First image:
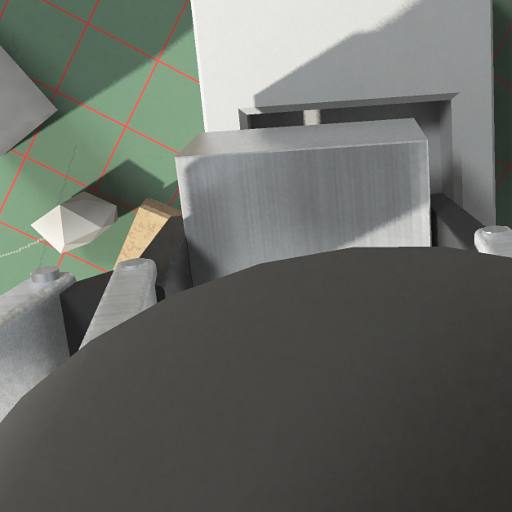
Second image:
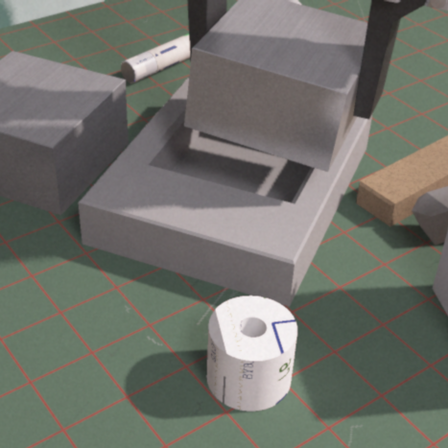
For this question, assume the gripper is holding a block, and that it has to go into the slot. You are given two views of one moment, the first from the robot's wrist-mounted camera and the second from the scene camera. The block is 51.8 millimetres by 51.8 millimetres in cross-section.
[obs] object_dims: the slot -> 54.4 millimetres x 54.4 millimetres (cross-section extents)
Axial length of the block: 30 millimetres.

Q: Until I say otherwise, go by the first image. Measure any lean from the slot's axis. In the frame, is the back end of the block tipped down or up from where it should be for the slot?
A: down

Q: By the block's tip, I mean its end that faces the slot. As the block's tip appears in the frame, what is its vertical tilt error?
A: Tip tilted up

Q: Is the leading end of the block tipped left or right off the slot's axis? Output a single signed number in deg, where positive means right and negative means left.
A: 4

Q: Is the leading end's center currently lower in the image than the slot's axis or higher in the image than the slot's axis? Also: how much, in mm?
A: 1.1 mm lower

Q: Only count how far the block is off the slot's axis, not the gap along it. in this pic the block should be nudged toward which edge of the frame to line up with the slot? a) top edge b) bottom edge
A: a

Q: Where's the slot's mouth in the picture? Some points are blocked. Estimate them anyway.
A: (356, 208)

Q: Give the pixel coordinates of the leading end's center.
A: (315, 227)

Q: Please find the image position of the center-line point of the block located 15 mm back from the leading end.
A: (313, 246)

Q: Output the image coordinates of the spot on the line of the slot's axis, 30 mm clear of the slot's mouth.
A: (370, 238)

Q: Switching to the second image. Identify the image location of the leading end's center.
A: (278, 113)

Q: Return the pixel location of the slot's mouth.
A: (244, 140)

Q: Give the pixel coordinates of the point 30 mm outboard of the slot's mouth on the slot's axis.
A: (249, 68)

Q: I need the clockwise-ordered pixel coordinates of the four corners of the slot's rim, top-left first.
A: (205, 90), (335, 120), (291, 199), (147, 161)

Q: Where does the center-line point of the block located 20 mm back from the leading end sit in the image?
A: (288, 63)

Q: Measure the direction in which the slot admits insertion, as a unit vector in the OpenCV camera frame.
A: [-0.02, 0.76, 0.65]

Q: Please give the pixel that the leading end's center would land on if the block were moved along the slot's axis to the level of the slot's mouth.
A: (275, 147)

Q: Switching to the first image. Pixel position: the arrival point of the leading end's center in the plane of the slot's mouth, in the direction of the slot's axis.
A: (312, 213)
